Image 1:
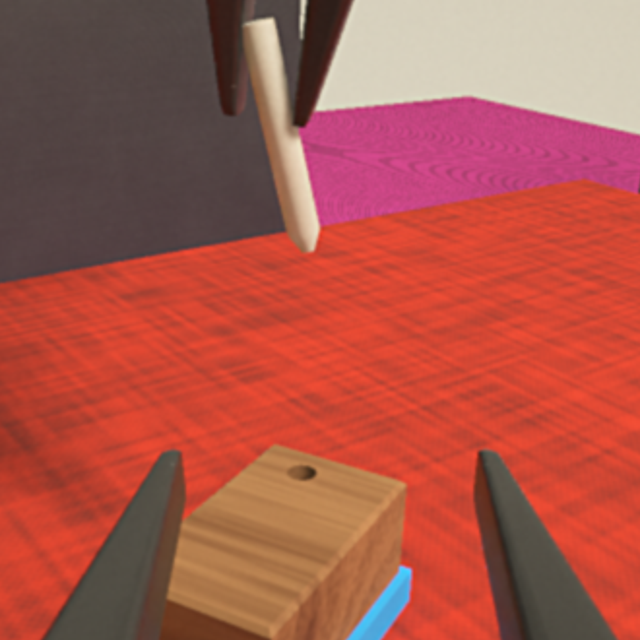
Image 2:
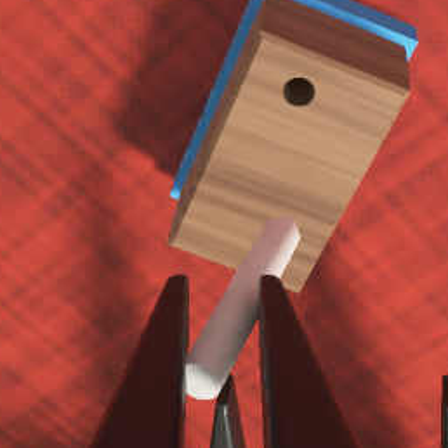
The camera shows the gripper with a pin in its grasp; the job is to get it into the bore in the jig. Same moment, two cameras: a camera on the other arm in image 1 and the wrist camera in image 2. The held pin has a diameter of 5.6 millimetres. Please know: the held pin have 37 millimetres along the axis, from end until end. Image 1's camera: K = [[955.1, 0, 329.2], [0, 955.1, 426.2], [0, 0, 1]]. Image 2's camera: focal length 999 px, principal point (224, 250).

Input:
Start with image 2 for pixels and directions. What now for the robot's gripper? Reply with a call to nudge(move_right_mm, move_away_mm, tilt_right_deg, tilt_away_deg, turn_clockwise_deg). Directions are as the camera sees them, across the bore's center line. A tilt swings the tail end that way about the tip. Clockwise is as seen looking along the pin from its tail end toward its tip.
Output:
nudge(-0.1, 0.0, 14, -1, 0)

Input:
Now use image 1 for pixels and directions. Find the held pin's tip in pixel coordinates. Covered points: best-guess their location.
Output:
(307, 250)

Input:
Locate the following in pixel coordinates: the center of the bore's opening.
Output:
(301, 472)

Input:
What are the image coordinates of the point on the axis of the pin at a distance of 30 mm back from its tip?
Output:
(267, 71)

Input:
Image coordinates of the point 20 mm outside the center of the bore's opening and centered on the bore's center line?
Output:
(304, 380)

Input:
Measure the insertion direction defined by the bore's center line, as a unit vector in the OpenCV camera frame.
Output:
[-0.03, 0.88, 0.47]

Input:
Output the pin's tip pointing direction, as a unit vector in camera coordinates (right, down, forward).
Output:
[0.21, 0.87, 0.45]

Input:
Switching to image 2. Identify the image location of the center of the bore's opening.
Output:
(298, 92)

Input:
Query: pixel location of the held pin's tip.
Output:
(287, 222)

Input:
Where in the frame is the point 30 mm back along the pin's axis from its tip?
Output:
(219, 344)

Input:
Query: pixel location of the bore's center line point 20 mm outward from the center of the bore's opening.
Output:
(294, 143)

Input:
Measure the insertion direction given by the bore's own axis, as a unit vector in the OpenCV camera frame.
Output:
[0.10, -0.56, 0.82]

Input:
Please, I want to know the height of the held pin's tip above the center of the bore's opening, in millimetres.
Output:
44.9 mm

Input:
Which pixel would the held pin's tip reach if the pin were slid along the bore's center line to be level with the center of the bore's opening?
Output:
(299, 92)

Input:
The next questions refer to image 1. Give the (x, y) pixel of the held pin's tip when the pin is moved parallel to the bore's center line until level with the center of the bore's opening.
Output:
(302, 472)
